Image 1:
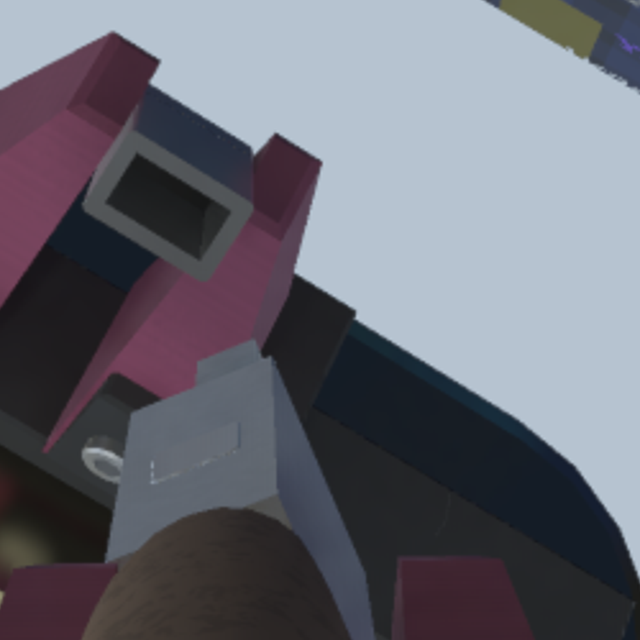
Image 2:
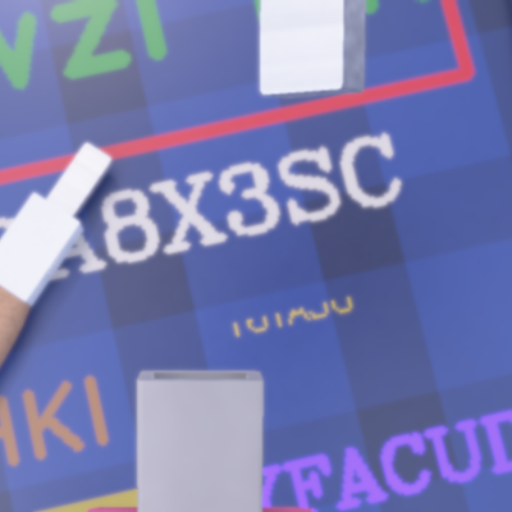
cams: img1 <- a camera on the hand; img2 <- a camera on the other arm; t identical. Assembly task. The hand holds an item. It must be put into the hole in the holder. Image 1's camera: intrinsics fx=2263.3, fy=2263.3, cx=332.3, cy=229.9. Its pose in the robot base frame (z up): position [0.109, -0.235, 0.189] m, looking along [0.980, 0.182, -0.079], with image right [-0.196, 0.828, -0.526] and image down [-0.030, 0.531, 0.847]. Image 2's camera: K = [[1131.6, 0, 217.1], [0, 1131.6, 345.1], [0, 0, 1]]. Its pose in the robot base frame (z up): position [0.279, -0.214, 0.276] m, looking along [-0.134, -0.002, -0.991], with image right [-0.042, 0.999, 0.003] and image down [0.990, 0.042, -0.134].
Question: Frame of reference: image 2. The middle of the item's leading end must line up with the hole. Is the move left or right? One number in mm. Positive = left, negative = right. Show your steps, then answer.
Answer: Tip at (311, 93), hole at (200, 375)
Gap along the axis ≈ 23.2 mm
Pushed straight in, it lands at (308, 381)
Its miss has a component of 108.2 px right
Scale that way ≈ 11.95 px/mm
Offset = 108.2 / 11.95 = 9.1 mm
Answer: 9.1
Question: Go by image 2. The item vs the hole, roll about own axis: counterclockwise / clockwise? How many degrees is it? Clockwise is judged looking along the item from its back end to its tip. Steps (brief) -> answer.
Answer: Across its tip, its midline runs from (272, 96) to (353, 90)
Matched to the hole, that would run from (265, 93) to (358, 94)
So it's rolled about 35° clockwise
Answer: 35° clockwise
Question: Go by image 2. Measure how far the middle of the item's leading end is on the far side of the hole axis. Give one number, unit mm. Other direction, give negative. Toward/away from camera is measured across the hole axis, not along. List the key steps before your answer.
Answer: Tip at (311, 93), hole at (200, 375)
Gap along the axis ≈ 23.2 mm
Pushed straight in, it lands at (308, 381)
Its miss has a component of 4.6 px toward the camera
Scale that way ≈ 1.54 px/mm
Offset = 4.6 / 1.54 = 3.0 mm
Answer: -3.0
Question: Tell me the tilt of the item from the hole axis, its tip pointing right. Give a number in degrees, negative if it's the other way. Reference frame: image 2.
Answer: 0
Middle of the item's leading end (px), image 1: (249, 402)
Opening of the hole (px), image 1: (168, 207)
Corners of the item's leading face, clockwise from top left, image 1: (197, 360), (254, 336), (300, 444), (244, 466)
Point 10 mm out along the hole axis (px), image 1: (163, 236)
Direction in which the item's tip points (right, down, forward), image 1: [-0.04, -0.21, 0.98]
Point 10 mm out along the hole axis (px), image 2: (200, 257)
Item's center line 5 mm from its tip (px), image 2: (312, 30)
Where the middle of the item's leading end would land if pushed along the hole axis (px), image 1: (248, 311)
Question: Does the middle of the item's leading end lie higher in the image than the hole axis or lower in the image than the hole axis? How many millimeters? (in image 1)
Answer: 7.7 mm lower
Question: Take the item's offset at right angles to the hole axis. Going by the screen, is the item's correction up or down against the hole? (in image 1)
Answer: The correction is up on the screen.
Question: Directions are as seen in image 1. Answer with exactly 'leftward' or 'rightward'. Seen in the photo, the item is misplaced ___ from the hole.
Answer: rightward
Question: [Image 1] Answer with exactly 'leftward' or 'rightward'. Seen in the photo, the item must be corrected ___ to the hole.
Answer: leftward
